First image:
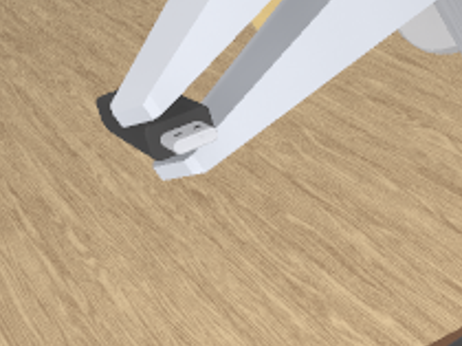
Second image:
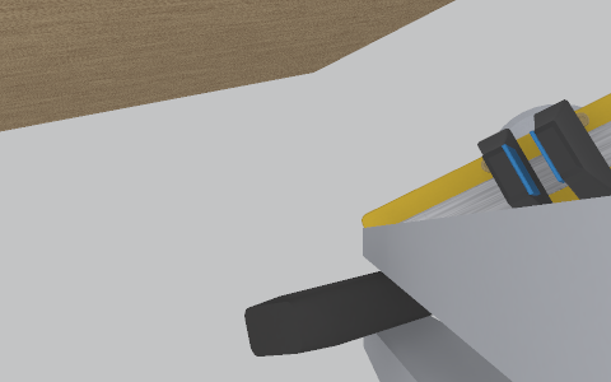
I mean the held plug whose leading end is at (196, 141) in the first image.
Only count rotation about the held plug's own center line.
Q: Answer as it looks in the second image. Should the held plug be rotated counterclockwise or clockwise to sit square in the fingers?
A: clockwise

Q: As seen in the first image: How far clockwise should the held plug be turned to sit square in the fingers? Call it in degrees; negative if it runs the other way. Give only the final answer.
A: -18

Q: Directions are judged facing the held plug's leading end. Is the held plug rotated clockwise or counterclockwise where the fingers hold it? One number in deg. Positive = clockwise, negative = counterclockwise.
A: +18
